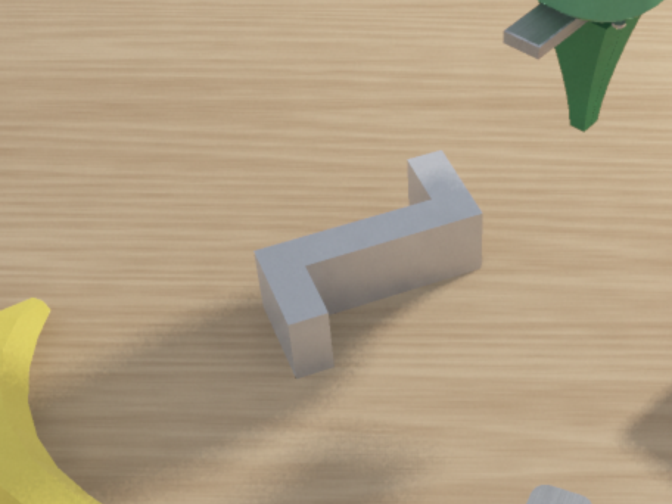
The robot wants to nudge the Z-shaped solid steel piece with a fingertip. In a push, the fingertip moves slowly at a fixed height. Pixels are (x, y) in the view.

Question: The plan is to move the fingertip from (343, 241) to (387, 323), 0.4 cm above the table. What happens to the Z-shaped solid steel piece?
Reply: It slides, and turns counterclockwise by about 30° (seen from above).
